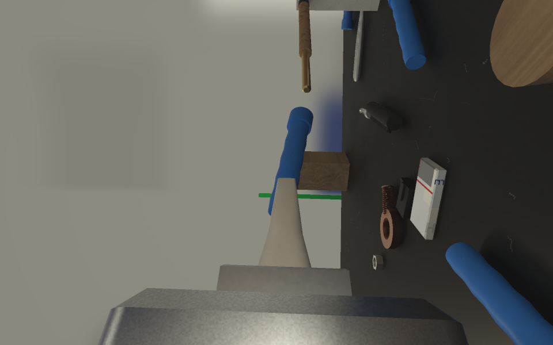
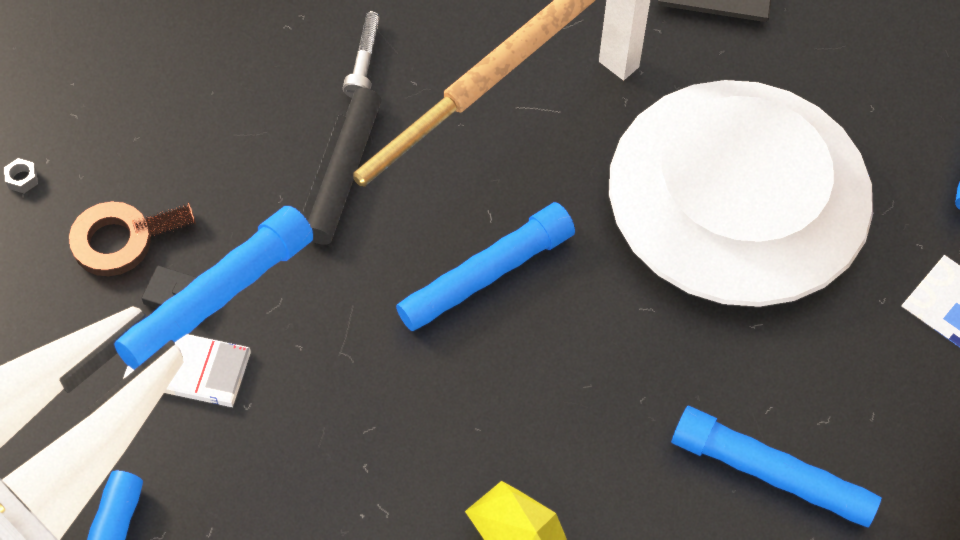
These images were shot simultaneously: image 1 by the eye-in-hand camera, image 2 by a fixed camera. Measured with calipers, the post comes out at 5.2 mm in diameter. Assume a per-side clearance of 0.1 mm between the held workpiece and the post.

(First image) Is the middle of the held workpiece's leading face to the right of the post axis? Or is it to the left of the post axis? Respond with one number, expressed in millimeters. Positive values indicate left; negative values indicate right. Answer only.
3.1

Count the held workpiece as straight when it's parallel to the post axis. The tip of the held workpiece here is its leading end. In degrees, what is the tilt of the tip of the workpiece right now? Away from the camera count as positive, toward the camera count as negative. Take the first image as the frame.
+3°

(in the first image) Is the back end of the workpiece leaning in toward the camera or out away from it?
toward

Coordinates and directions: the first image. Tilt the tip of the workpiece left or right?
Left

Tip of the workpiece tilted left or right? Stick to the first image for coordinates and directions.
Right
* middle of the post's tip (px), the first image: (306, 90)
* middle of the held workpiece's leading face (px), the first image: (301, 116)
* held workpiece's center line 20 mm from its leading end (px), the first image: (296, 141)
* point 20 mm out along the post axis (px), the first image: (307, 112)
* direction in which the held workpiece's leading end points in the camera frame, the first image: [0.19, -0.73, 0.65]
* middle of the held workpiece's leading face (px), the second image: (298, 223)
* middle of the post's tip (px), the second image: (357, 181)
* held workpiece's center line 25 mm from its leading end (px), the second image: (233, 273)
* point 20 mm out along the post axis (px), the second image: (307, 223)
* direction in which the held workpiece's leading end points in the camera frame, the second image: [0.66, -0.57, 0.50]
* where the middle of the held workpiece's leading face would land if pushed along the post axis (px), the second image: (356, 175)
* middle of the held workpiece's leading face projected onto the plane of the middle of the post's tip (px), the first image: (301, 90)
